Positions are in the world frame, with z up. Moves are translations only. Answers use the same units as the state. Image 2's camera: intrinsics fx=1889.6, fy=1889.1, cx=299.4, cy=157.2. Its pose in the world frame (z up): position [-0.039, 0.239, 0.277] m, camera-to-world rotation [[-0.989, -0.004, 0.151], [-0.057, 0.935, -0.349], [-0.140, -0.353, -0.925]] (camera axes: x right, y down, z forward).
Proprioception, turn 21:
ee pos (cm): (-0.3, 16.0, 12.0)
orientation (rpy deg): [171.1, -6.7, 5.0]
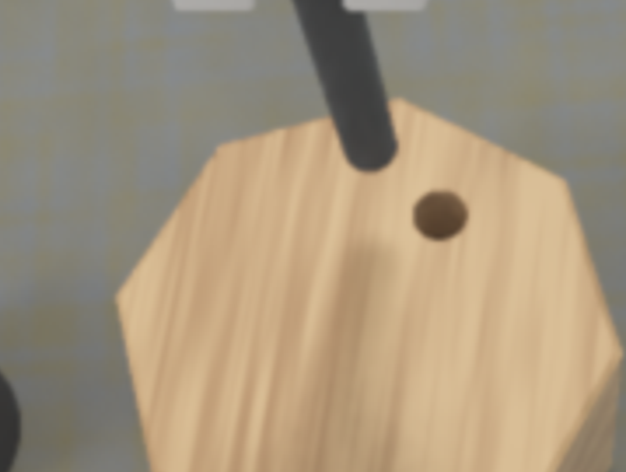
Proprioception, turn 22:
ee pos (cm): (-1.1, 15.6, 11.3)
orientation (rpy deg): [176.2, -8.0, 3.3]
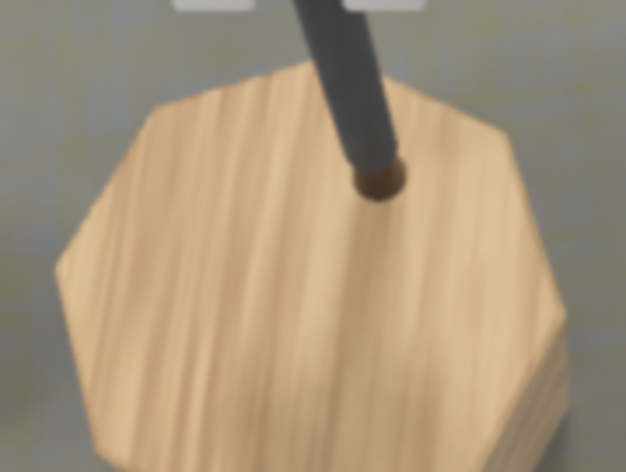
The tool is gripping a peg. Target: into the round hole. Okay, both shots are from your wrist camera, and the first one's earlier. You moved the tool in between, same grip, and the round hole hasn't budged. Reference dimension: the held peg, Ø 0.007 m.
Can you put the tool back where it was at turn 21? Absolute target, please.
(-0.3, 16.0, 12.0)
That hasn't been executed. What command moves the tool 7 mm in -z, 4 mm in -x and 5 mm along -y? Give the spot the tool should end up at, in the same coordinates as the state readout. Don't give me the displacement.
(-1.5, 15.1, 10.6)
